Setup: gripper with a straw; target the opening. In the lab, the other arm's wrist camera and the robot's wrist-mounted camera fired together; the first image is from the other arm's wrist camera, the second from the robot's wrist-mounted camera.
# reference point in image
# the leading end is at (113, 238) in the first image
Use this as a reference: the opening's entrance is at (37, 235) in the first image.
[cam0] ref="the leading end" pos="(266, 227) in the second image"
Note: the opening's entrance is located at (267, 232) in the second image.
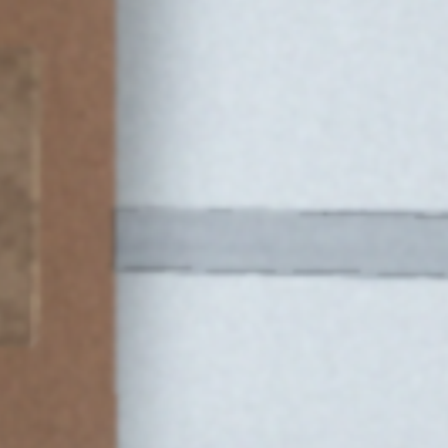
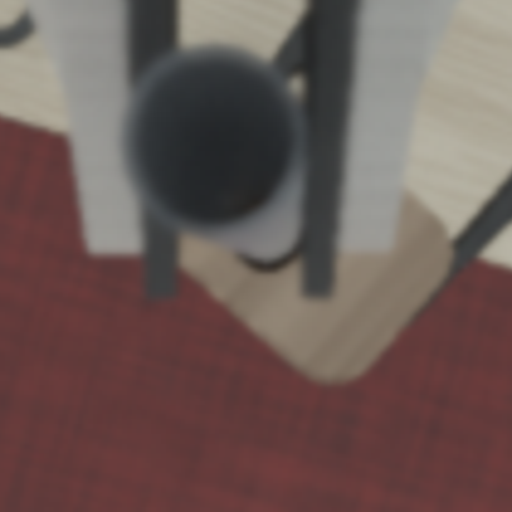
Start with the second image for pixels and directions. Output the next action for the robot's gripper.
It's lined up and straight, so push it straight in.
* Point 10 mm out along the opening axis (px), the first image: (123, 236)
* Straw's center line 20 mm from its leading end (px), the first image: (285, 242)
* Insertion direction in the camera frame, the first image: [-1.00, -0.01, 0.05]
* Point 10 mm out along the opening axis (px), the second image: (266, 231)
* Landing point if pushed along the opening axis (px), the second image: (267, 228)
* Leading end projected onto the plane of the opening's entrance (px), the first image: (37, 237)
